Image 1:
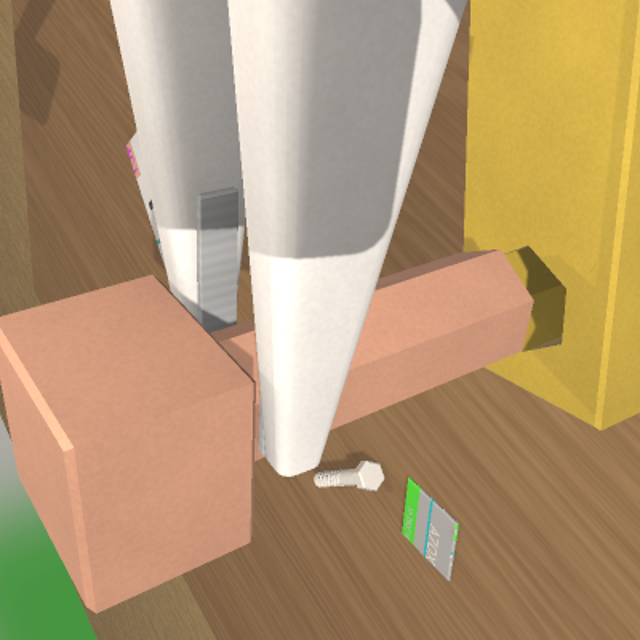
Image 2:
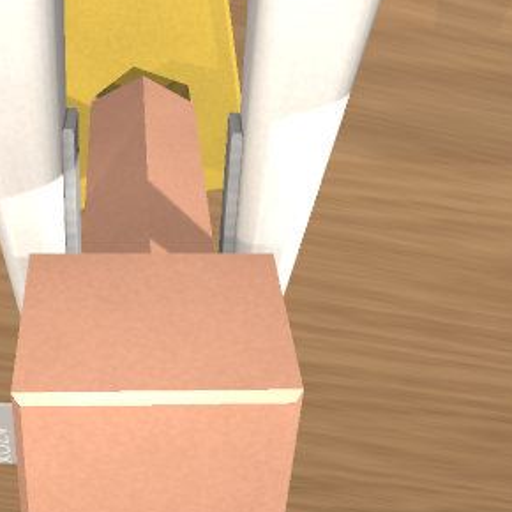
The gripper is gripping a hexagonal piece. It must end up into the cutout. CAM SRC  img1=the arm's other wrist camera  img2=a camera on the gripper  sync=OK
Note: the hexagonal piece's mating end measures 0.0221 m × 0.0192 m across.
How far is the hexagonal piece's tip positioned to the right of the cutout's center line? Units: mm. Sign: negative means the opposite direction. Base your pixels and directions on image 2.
0
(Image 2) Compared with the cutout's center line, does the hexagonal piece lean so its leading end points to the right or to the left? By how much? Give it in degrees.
left, 1°
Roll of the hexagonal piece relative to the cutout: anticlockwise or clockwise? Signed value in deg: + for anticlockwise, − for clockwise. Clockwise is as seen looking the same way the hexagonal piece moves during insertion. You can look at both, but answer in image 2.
-11
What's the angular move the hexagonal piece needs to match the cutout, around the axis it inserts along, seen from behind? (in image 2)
11 degrees counterclockwise
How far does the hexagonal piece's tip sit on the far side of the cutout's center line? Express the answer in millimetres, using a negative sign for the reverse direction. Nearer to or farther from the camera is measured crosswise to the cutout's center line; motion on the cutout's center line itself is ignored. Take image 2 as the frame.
-2
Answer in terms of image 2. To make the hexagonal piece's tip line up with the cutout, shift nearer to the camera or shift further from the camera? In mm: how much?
further, 2 mm
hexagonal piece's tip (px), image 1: (490, 300)
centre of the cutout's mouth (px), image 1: (525, 300)
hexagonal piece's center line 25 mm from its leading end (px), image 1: (384, 339)
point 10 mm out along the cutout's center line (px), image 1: (486, 313)
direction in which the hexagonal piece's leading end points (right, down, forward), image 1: [0.84, -0.27, 0.46]
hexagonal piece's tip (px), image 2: (142, 129)
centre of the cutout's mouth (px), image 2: (143, 117)
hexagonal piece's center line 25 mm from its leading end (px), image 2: (144, 201)
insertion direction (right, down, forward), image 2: [-0.04, -0.56, 0.83]
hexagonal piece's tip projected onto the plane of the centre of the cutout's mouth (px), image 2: (142, 106)
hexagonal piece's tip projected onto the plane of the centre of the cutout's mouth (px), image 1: (526, 288)
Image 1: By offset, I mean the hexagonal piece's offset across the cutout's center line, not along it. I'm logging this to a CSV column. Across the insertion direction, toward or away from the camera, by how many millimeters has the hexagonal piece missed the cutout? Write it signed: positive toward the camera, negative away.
1
